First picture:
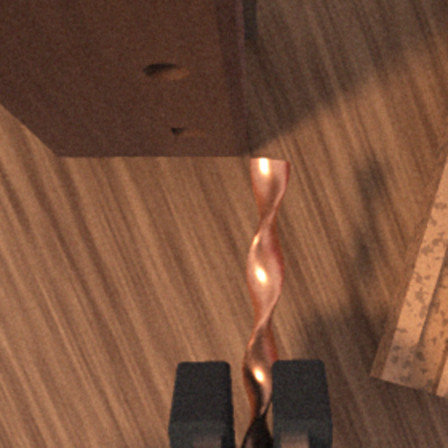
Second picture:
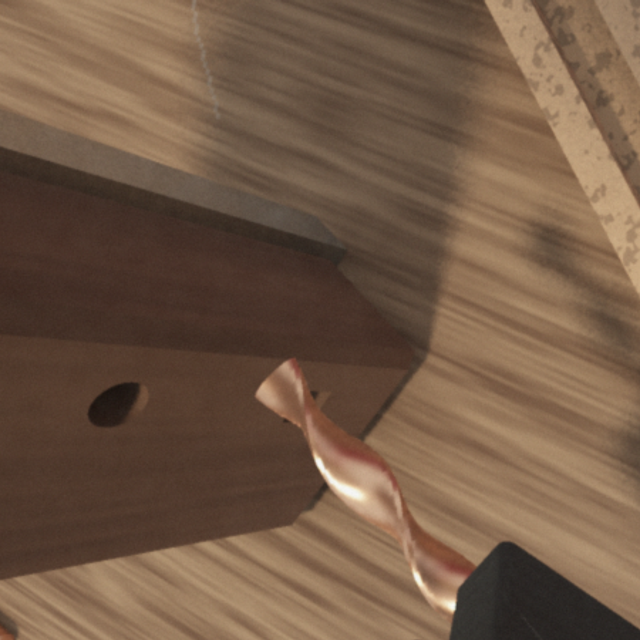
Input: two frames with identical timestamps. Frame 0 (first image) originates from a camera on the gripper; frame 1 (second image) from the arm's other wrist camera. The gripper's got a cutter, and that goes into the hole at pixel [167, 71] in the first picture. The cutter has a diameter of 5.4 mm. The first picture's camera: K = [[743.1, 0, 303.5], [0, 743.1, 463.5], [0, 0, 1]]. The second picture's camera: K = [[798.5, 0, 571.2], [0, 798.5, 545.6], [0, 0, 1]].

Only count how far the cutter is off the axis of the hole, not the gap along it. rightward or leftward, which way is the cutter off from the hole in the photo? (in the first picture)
rightward
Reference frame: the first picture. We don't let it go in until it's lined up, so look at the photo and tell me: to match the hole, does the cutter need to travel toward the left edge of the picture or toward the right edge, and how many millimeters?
Toward the left edge, 13.0 mm
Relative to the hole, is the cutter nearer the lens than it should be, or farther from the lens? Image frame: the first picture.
Farther
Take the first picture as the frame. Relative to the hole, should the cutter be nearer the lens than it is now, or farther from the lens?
Nearer
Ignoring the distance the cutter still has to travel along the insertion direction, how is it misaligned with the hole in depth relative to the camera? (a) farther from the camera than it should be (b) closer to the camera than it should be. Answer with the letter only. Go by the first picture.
a
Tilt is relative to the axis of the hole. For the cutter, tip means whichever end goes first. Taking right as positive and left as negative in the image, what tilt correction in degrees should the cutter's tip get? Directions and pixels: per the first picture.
-4°
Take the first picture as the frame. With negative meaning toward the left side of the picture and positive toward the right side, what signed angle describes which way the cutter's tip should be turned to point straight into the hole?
-4°
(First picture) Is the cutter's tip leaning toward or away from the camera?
It's leaning toward the camera.
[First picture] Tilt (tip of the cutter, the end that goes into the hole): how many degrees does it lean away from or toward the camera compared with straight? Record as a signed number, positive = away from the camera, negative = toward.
-5°
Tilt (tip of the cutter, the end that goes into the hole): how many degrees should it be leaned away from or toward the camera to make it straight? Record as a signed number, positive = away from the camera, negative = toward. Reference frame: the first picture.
5°
